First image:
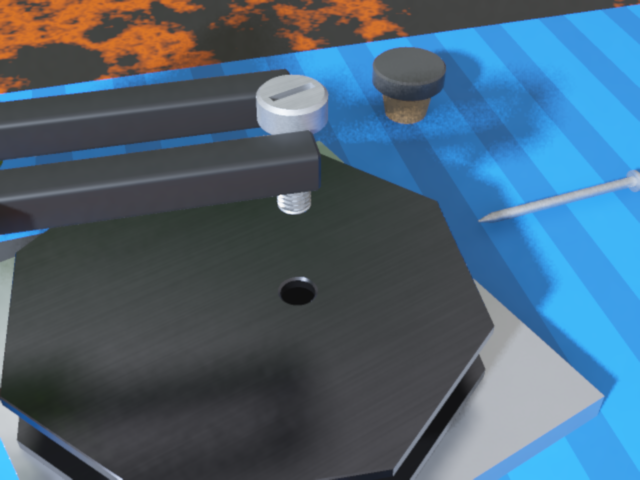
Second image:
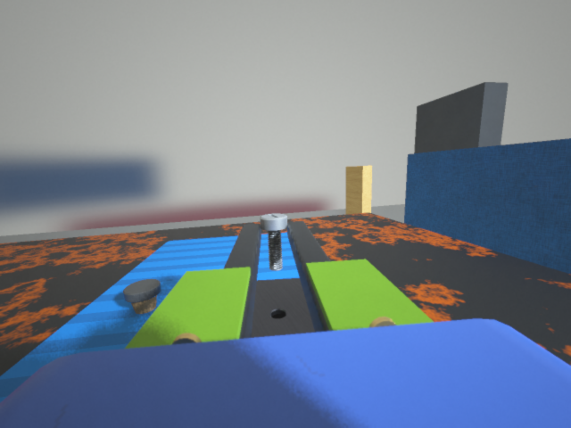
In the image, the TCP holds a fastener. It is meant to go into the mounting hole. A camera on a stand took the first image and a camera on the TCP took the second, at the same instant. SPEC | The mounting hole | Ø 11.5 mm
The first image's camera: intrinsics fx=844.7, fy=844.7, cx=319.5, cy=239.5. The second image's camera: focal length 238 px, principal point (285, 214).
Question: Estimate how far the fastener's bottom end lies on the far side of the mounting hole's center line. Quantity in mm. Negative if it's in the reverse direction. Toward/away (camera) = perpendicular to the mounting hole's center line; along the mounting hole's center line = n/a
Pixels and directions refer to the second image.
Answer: -0.5
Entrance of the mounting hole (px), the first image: (297, 291)
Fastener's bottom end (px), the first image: (294, 204)
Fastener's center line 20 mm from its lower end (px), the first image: (293, 148)
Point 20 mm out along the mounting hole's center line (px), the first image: (296, 245)
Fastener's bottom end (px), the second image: (275, 268)
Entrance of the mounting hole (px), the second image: (278, 313)
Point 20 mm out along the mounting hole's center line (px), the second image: (277, 289)
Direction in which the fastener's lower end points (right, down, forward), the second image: [0.04, 0.98, 0.18]
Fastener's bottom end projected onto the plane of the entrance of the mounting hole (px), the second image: (278, 313)
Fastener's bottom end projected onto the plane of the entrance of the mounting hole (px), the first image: (296, 291)
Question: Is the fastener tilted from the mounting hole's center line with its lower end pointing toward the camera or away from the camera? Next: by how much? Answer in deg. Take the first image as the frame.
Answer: 0°
